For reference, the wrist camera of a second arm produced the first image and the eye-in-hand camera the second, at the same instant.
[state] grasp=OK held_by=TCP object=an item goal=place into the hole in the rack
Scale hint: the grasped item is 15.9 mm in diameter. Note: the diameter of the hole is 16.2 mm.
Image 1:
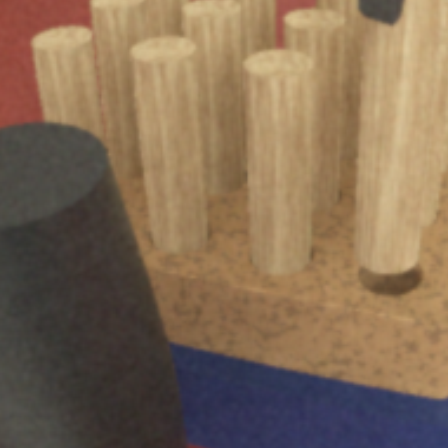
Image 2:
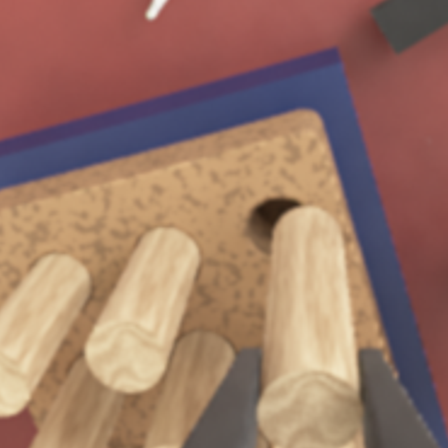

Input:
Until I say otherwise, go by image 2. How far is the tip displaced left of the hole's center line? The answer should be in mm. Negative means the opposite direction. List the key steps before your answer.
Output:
Tip at (307, 239), hole at (280, 229)
Gap along the axis ≈ 12.0 mm
Pushed straight in, it lands at (307, 222)
Its miss has a component of 27.0 px right
Scale that way ≈ 4.08 px/mm
Offset = 27.0 / 4.08 = 6.6 mm
=> -6.6
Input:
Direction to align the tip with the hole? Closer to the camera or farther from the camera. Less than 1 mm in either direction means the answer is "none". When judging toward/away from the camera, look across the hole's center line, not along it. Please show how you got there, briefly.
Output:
Image 2: tip at (307, 239), hole at (280, 229)
Image 1: tip at (386, 253), hole at (389, 273)
Let g be the gap along the axis, d the offset away from image 2's camera, and s the offset to the right in image 2
s ≈ 6.6 mm
In image 2 it looks 1.6 mm out along the axis: 0.33 g + 0.94 d - 0.04 s = 1.6
In image 1 it looks 4.8 mm out along the axis: 0.77 g + 0.3 d - 0.57 s = 4.8
Solving: g = 12.0 mm, d = -2.2 mm
=> Farther
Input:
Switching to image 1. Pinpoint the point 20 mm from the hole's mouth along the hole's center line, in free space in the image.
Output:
(394, 210)
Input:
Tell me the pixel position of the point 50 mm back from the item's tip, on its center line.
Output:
(400, 66)
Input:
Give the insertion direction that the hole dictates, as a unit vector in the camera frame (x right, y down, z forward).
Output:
[-0.06, 0.83, 0.55]
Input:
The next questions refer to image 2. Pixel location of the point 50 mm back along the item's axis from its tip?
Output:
(309, 330)
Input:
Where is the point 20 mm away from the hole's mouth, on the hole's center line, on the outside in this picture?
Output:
(277, 258)
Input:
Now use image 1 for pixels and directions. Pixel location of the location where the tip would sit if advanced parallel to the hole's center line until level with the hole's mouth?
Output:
(383, 289)
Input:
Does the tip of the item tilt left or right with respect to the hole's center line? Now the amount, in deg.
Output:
0 degrees
